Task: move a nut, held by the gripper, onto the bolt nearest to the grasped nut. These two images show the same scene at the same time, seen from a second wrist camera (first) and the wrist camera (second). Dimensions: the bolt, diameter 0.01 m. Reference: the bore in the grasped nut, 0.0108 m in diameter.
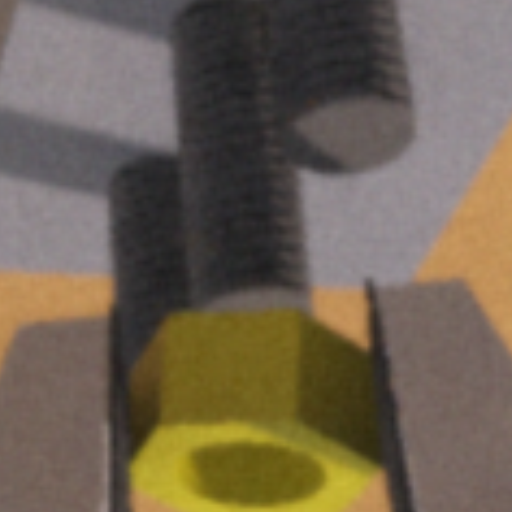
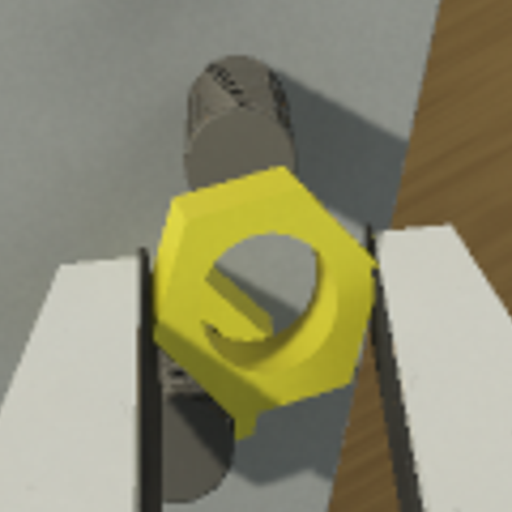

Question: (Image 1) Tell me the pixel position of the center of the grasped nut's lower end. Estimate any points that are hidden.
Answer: [256, 362]

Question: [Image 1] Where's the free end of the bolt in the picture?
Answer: [253, 320]

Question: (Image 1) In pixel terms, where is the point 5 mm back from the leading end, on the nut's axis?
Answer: [252, 427]

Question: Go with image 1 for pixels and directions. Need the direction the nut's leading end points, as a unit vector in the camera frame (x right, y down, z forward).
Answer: [0.03, -0.75, 0.66]

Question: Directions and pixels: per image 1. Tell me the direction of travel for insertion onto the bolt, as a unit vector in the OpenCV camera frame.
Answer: [-0.11, -0.74, 0.66]

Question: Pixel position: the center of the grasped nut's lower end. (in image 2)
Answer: [251, 274]

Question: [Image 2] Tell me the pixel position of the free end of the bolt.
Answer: [240, 163]

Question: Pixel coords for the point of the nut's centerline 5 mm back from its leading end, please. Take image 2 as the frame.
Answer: [261, 291]

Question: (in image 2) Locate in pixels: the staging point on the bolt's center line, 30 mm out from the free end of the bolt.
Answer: [246, 257]

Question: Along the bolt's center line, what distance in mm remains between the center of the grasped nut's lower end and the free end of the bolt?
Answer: 7 mm

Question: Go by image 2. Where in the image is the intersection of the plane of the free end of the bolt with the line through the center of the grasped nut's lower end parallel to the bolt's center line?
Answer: [249, 250]

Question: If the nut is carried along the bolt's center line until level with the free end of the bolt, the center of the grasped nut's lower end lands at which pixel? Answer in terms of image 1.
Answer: [248, 271]

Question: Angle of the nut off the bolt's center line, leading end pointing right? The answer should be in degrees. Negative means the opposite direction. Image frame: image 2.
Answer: -8

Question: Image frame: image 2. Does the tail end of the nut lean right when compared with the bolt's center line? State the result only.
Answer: yes

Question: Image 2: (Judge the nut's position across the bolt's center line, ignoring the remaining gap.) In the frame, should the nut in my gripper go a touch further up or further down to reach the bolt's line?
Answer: up

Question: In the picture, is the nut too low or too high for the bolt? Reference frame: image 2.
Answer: It's too low in the picture.

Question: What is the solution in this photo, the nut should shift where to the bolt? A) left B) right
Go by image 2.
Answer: A

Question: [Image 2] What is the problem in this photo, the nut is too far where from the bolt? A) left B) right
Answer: B

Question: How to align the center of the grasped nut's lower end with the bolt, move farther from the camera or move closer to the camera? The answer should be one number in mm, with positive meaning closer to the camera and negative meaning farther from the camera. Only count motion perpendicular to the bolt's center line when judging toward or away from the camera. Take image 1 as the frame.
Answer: -8

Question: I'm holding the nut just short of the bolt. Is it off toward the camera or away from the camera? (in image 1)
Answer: It's off toward the camera.
